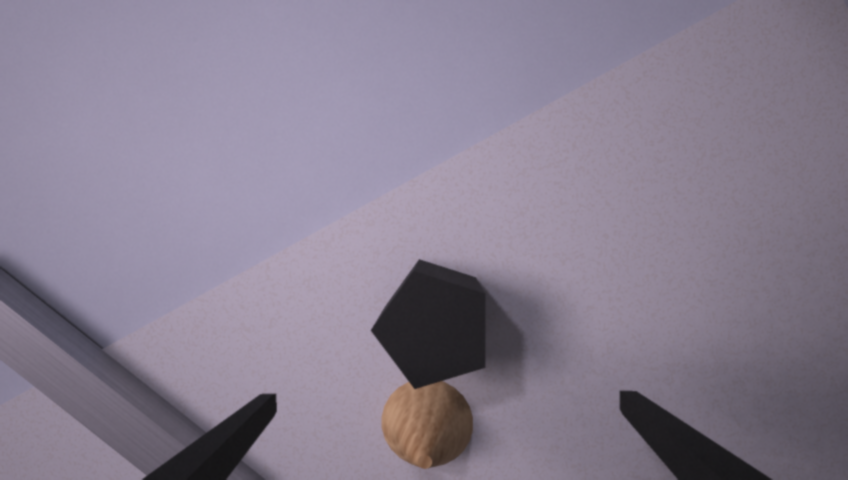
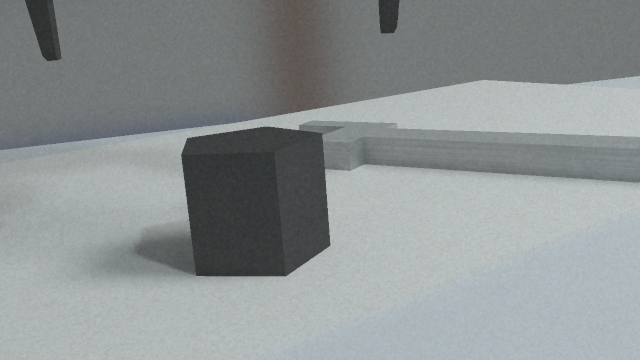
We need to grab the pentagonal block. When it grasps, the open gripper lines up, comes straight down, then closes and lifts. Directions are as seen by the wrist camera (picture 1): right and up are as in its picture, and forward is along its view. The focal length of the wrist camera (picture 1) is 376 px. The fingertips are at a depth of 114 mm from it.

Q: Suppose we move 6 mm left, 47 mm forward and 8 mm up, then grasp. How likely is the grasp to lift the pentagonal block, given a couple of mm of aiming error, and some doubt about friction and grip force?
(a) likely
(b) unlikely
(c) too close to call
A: a
